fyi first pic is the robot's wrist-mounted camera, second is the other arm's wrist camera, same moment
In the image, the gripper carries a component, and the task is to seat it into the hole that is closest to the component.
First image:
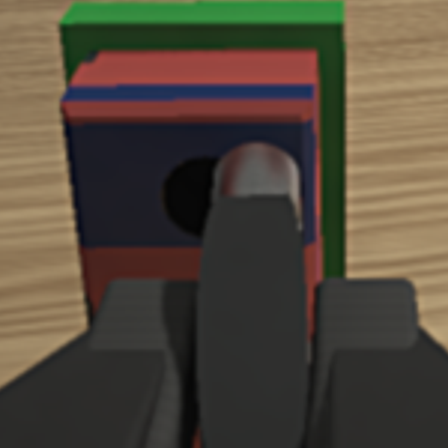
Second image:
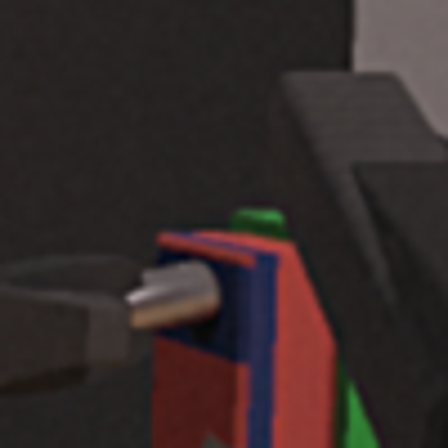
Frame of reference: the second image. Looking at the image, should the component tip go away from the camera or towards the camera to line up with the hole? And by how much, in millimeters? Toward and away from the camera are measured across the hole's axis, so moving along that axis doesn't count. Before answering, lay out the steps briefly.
The second image: tip at (201, 289), hole at (201, 312)
The first image: tip at (256, 176), hole at (207, 198)
Let g be the gap along the axis, d the offset away from the second image's camera, and s the offset downward in the second image
s ≈ -3.1 mm
In the second image it looks -0.2 mm out along the axis: 0.84 g + 0.54 d = -0.2
In the first image it looks 3.8 mm across the axis (right is positive): -0.91 d + 0.41 s = 3.8
Solving: g = 3.3 mm, d = -5.6 mm
Answer: 5.6 mm away
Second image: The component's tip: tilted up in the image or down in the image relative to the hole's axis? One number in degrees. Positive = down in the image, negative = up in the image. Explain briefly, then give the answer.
Tip at (201, 289)
10 mm back along its center line: (140, 302)
If it were straight, that would be at (137, 289)
The difference has a component of 13.1 px down in the image
At about 7.71 px/mm, that's 13.1 / 7.71 = 1.7 mm
Its tail end leans asin(1.7 / 10) = 10° that way, so its tip points up in the image
Answer: -10
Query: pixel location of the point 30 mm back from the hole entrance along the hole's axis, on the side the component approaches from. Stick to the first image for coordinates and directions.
(161, 388)
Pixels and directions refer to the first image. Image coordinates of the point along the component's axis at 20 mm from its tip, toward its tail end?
(257, 326)
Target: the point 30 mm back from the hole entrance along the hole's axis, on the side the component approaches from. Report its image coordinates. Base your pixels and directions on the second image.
(6, 314)
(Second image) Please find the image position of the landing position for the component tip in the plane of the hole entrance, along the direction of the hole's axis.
(222, 289)
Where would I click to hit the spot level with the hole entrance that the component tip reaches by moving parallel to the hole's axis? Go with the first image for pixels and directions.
(259, 161)
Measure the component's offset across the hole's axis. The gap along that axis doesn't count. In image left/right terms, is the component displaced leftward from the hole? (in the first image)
No
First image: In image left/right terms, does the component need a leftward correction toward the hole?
Yes
